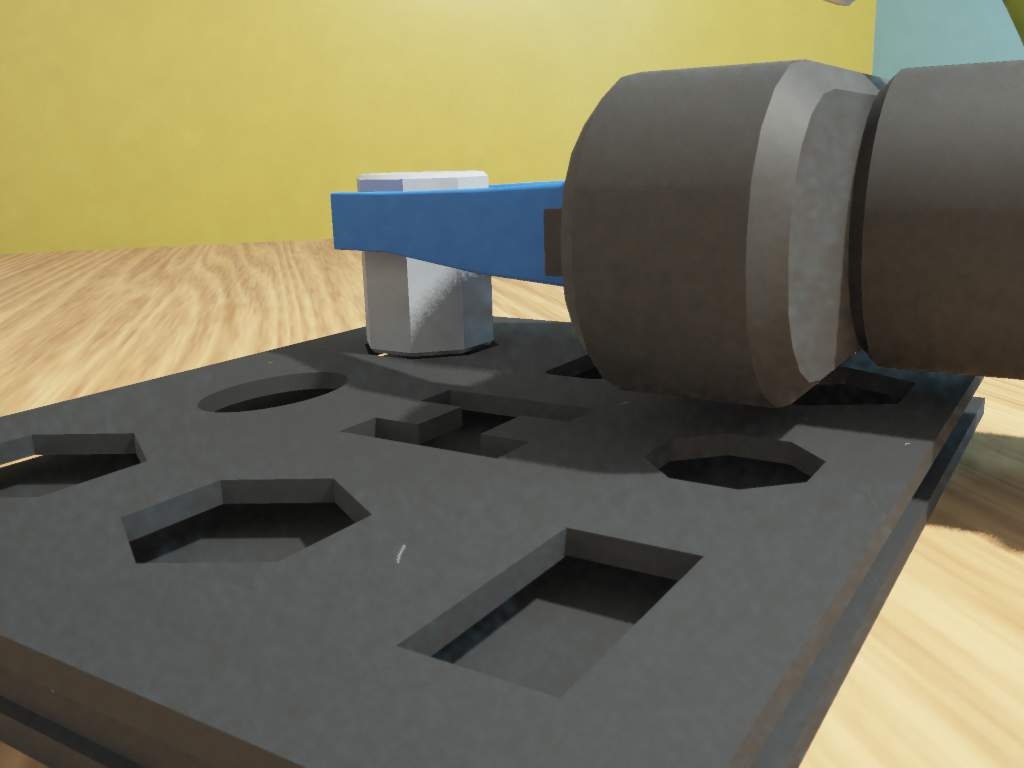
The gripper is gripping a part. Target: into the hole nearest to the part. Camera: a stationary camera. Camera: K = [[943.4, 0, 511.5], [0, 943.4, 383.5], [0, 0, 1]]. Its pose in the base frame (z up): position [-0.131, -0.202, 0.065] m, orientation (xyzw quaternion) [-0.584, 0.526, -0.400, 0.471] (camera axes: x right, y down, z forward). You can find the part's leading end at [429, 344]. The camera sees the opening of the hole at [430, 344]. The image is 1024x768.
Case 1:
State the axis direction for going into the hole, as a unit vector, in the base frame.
[0.00, 0.00, -1.00]
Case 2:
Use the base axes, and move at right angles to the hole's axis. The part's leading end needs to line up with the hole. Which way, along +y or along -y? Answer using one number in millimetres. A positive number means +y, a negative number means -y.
-0.3
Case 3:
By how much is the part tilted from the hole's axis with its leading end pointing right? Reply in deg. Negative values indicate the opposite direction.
0
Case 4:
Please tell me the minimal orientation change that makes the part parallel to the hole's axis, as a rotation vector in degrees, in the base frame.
[0, 0, 0]
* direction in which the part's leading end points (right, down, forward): [0.03, 0.97, 0.23]
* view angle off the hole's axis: 79°
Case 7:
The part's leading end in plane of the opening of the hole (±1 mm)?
yes
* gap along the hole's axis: 0.2 mm
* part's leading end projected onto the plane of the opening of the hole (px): [429, 344]
